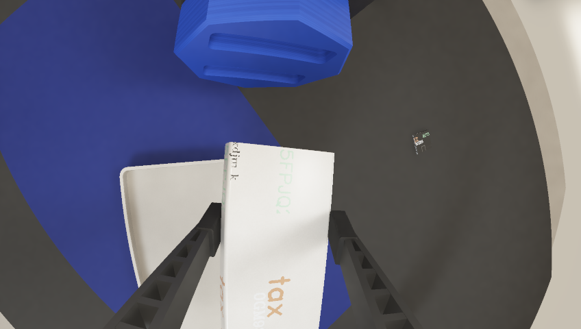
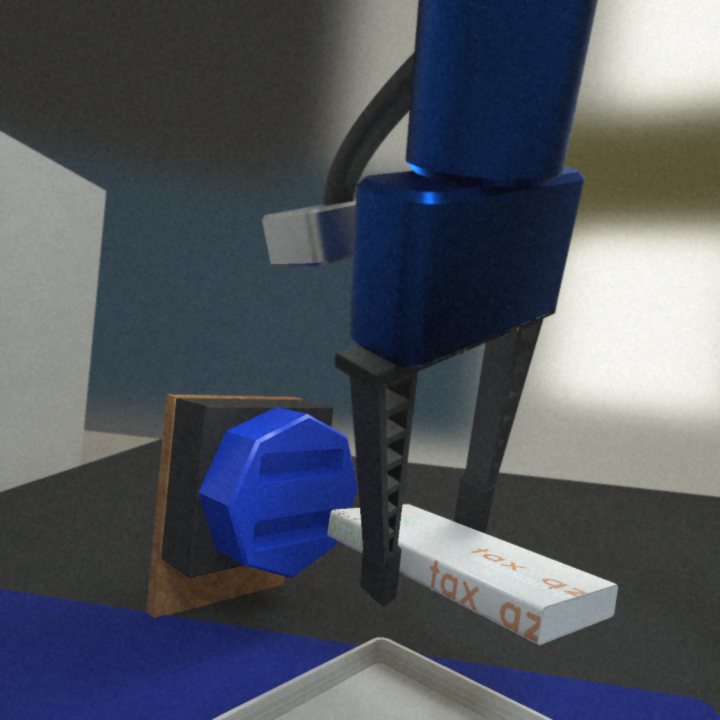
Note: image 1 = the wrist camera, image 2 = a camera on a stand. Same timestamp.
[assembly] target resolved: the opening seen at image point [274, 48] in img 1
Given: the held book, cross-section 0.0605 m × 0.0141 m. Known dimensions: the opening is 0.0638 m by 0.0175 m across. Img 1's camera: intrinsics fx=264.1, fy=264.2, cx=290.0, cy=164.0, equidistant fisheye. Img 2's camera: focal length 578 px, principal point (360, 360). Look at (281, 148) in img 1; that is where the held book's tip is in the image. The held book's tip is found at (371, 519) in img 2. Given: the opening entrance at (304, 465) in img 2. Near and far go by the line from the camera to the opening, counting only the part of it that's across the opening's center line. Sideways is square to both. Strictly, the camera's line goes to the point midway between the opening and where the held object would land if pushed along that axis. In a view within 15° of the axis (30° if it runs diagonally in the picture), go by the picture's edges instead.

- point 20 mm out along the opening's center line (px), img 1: (273, 86)
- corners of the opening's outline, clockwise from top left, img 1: (210, 32), (339, 53), (323, 64), (207, 48)
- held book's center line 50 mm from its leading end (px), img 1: (276, 238)
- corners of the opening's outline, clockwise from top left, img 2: (261, 453), (344, 448), (341, 475), (258, 484)
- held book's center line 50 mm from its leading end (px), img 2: (439, 549)
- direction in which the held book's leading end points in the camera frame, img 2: [-0.65, -0.09, 0.75]
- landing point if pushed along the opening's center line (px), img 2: (316, 498)
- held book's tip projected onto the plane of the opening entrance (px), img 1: (282, 66)
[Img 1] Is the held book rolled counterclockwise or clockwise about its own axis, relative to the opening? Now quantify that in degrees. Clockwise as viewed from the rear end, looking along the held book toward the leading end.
clockwise, 3 degrees
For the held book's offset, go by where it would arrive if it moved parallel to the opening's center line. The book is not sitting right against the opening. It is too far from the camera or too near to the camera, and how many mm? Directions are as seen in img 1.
Too far from the camera, by 23.9 mm.
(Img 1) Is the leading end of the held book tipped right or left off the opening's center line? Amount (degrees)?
right, 4 degrees
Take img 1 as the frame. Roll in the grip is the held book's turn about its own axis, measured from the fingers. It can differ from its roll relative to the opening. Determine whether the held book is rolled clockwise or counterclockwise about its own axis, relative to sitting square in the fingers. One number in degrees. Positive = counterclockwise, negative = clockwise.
-23
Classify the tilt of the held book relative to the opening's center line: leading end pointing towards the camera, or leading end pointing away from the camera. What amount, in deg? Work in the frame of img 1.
0 degrees
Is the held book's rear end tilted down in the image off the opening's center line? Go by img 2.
yes
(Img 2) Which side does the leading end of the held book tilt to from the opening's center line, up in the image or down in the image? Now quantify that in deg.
up, 2 degrees
